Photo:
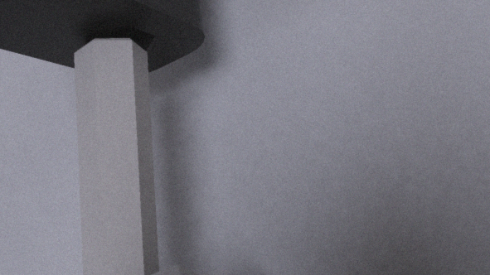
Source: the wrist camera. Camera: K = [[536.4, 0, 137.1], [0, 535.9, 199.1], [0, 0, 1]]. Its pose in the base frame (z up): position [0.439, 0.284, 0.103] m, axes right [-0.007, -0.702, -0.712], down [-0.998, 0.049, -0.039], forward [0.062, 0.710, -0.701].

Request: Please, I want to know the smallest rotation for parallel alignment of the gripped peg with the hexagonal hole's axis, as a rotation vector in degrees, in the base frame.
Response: [0, 0, 4]
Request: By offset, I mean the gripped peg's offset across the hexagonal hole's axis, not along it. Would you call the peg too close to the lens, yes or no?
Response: Yes
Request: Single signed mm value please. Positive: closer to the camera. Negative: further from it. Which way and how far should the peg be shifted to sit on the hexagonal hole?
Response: -2.8
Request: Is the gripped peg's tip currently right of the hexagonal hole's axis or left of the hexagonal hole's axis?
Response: Left
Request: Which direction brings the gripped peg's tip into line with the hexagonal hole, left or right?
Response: Right
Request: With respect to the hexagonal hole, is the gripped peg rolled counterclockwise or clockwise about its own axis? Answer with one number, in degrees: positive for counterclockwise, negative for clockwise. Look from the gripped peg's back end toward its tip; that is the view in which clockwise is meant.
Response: -21
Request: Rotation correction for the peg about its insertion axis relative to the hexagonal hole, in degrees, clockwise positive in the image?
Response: -21
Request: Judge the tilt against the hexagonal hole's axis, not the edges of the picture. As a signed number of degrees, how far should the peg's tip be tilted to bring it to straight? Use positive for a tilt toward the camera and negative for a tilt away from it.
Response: -3°
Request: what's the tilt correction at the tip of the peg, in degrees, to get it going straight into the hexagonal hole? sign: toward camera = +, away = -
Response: -3°
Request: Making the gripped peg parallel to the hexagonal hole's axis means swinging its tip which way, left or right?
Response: Left
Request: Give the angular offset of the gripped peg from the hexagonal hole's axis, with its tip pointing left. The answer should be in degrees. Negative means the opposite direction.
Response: -3
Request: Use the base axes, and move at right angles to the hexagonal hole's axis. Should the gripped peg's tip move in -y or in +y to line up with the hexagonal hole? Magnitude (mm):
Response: +y, 0.8 mm
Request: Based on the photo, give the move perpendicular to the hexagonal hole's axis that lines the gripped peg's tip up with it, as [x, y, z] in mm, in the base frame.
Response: [-0.1, 0.8, -3.2]
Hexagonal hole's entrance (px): (118, 45)
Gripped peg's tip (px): (110, 49)
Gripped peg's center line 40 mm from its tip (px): (120, 252)
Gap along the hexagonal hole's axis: 2.1 mm
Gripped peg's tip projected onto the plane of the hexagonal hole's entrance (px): (109, 39)
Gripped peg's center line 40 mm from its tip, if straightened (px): (130, 251)
